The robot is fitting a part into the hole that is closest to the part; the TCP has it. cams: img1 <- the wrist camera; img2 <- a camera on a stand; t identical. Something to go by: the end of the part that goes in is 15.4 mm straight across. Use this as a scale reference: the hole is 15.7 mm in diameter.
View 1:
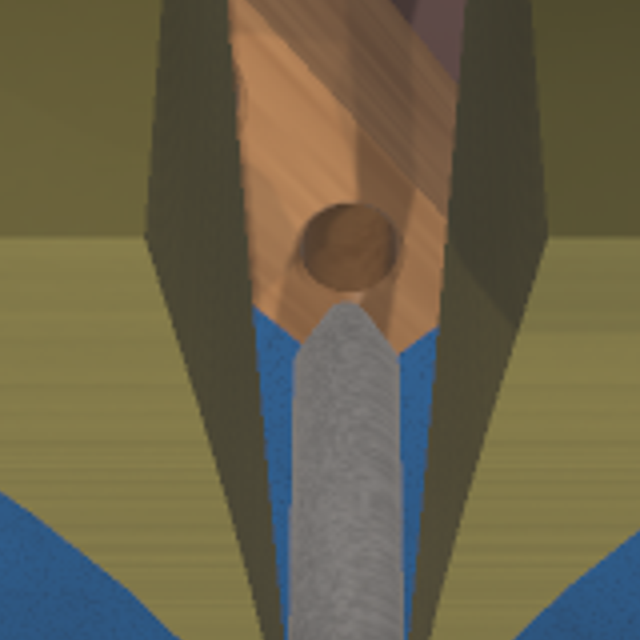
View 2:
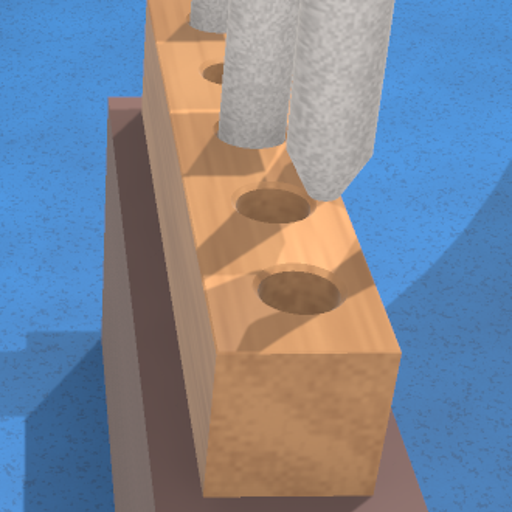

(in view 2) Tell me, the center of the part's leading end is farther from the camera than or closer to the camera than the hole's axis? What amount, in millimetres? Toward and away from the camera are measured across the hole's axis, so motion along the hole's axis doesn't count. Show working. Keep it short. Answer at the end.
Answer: View 2: leading end at [323, 193], hole at [299, 288]
View 1: leading end at [346, 318], hole at [349, 255]
Let g be the gap along the axis, d the offset away from view 2's camera, and s the offset to the right in view 2
s ≈ 2.0 mm
In view 2 it looks 17.9 mm out along the axis: 0.84 g + 0.54 d = 17.9
In view 1 it looks 7.9 mm out along the axis: 0.65 g - 0.67 d - 0.37 s = 7.9
Solving: g = 18.2 mm, d = 4.8 mm
Answer: farther, 4.8 mm
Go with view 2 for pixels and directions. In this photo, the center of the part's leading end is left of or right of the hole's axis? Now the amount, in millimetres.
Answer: right, 2.0 mm
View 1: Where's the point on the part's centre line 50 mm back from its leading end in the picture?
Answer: [346, 617]
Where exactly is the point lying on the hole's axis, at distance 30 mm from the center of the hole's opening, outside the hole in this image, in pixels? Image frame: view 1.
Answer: [351, 408]
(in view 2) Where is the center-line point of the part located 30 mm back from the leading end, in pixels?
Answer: [342, 40]
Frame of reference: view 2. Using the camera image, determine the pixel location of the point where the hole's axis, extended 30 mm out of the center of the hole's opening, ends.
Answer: [319, 146]
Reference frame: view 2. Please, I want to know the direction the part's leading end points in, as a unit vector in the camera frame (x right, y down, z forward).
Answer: [0.04, 0.79, 0.61]
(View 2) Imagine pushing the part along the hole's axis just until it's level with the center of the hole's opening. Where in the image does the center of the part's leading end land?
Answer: [312, 276]
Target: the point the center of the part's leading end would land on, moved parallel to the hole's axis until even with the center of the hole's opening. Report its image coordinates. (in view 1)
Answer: [345, 225]
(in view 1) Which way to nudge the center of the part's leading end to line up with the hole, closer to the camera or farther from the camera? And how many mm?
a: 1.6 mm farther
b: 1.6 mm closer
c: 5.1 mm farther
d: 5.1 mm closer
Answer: c
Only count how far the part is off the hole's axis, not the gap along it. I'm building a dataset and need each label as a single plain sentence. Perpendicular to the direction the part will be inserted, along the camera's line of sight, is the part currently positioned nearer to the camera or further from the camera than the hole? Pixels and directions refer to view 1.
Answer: It is positioned nearer to the camera.
